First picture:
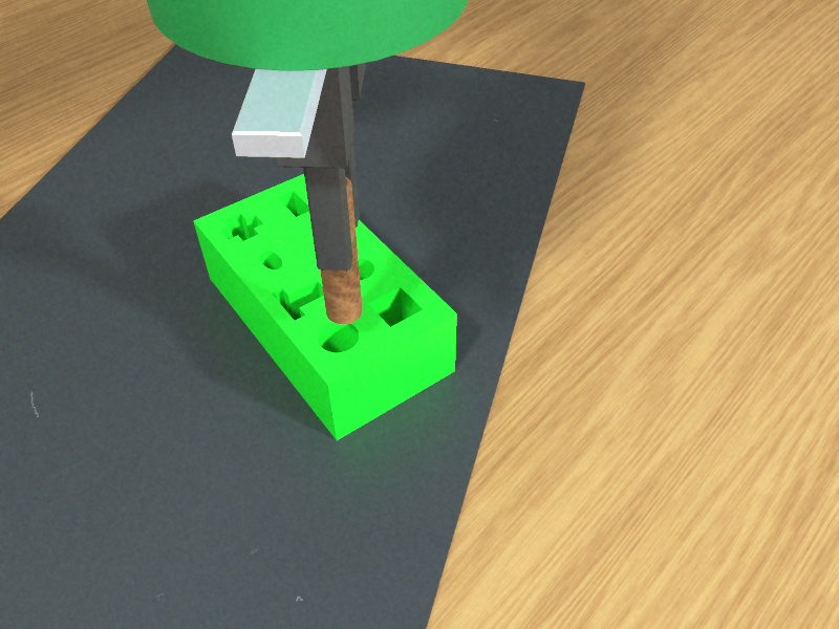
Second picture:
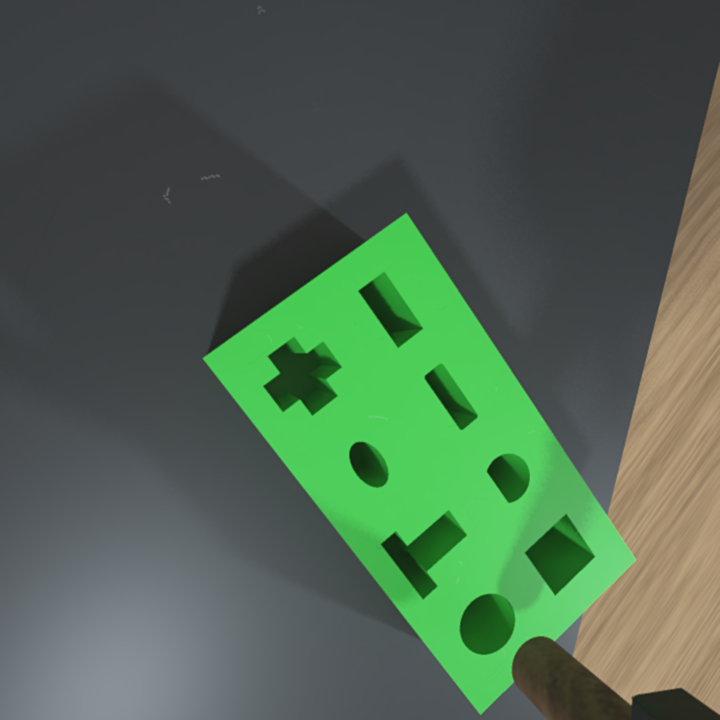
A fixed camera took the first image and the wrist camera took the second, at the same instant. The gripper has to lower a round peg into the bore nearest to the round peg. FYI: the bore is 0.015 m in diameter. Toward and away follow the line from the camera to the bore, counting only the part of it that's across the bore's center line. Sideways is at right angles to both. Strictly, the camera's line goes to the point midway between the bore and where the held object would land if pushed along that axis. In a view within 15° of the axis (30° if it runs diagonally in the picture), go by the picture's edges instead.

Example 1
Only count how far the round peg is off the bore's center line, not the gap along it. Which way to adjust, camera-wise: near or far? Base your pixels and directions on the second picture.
Near.
